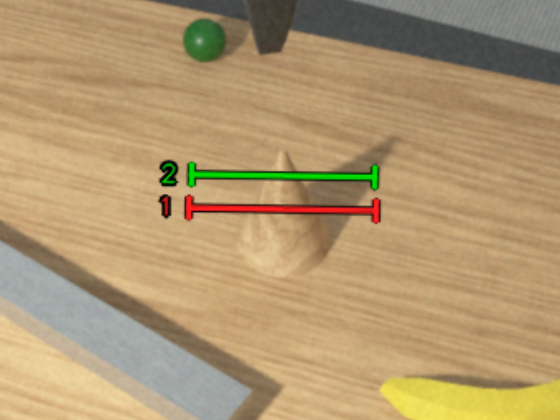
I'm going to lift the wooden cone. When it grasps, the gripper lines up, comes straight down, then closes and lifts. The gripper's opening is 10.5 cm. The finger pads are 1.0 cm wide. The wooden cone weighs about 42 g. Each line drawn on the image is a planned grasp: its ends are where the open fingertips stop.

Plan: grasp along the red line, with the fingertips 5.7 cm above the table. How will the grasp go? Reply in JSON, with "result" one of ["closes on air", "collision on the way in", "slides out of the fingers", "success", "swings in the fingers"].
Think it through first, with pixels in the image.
Open fingertips: [188, 207] and [376, 210]
Way in: clear.
Between the pads: nothing. They close 1.0 cm to the side of it.
Answer: {"result": "closes on air"}
